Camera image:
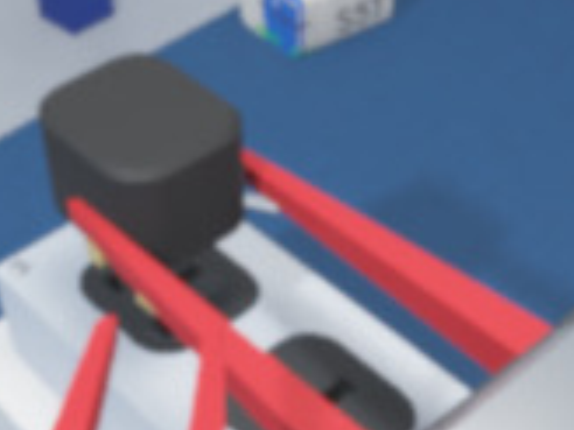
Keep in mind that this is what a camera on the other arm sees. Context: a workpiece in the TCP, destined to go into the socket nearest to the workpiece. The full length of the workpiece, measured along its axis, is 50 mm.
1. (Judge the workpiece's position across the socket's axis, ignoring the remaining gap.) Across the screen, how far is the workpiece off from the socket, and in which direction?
2.9 mm to the left

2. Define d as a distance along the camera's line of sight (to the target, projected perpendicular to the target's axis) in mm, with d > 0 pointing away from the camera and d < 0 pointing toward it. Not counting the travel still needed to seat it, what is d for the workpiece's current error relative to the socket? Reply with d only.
-10.7

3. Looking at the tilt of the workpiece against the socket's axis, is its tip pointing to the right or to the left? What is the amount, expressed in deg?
0.0°
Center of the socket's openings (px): (168, 285)
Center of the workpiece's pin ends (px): (154, 263)
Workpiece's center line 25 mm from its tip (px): (146, 190)
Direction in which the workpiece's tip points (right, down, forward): [0.01, 0.70, 0.72]
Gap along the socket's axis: 19.0 mm
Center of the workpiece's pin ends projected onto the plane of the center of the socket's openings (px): (161, 314)
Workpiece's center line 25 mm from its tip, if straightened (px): (146, 190)
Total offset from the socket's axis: 11.1 mm
